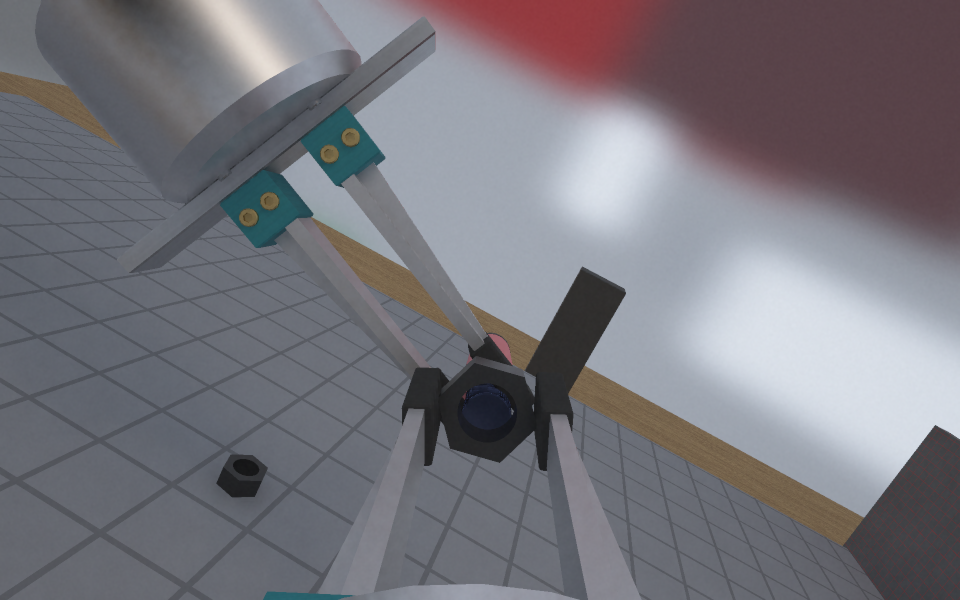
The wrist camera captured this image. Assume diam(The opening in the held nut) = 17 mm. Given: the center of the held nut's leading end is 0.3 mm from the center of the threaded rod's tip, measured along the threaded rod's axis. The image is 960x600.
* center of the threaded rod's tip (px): (486, 417)
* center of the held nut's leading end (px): (487, 402)
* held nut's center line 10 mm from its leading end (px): (487, 410)
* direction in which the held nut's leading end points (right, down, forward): [0.02, -0.05, 1.00]
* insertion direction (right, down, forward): [0.03, -0.04, 1.00]
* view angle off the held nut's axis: 13°
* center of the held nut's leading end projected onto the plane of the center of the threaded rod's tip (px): (487, 402)
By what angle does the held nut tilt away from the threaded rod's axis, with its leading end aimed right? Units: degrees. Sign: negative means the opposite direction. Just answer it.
0
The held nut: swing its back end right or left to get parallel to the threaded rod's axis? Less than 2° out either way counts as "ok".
ok
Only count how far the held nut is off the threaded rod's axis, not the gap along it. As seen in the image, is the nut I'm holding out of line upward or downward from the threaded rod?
upward
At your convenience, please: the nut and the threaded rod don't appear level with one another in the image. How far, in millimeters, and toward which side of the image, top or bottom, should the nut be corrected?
Toward the bottom, 4.9 mm
